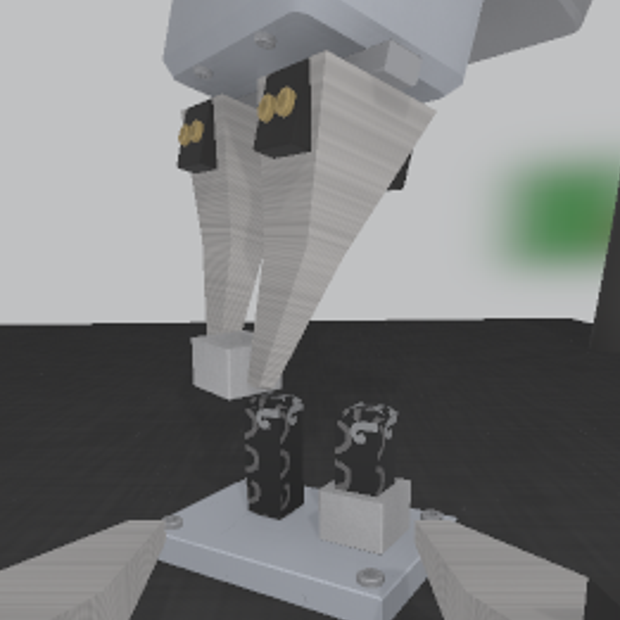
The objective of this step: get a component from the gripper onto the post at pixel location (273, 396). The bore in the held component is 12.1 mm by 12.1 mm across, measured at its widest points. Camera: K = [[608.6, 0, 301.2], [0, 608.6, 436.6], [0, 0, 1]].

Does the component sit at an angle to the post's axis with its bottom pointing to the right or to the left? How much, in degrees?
Left, 1 degree

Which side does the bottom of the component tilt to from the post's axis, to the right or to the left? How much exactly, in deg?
Left, 1 degree

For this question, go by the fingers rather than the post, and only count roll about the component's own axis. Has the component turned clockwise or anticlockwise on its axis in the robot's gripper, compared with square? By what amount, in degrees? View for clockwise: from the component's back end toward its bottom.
Anticlockwise, 8 degrees

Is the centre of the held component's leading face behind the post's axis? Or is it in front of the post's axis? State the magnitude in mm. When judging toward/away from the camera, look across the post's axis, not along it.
Hard to tell from this view: somewhere between 3.0 mm behind and 16.0 mm behind. I'd look again from closer, or from another side.

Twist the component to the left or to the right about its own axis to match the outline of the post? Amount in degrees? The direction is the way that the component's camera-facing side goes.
Right, 18 degrees

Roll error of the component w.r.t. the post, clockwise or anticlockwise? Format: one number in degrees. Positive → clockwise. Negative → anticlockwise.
18
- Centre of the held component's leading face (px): [237, 387]
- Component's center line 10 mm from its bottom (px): [236, 352]
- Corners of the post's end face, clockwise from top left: [253, 397], [269, 392], [292, 394], [276, 400]
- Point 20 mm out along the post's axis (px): [270, 322]
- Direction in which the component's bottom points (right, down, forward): [-0.02, 0.93, 0.36]
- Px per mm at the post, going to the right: 3.6
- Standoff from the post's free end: 1.3 mm
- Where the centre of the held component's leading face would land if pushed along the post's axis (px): [237, 391]
